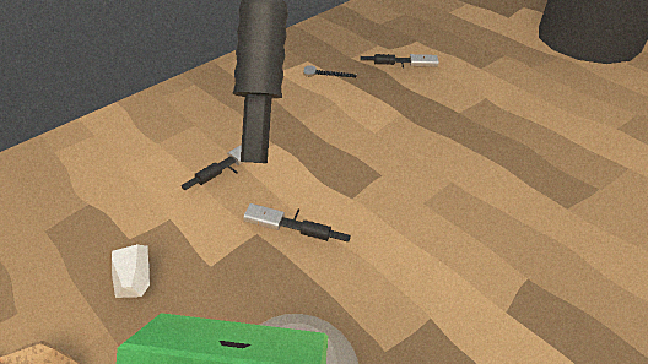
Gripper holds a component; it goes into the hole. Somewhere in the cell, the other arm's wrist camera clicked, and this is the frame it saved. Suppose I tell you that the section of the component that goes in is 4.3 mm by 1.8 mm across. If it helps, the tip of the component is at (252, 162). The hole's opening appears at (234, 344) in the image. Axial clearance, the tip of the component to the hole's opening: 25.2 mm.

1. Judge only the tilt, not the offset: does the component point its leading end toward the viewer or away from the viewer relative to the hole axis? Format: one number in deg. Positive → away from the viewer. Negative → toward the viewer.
0.0
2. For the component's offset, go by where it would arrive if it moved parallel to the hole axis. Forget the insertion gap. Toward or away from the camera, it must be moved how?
Toward the camera
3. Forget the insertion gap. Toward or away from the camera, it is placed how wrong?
Too far away from the camera
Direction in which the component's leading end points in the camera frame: [-0.07, 1.00, -0.01]
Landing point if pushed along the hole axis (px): (241, 324)
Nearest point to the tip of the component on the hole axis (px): (246, 162)
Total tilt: 0.0 degrees
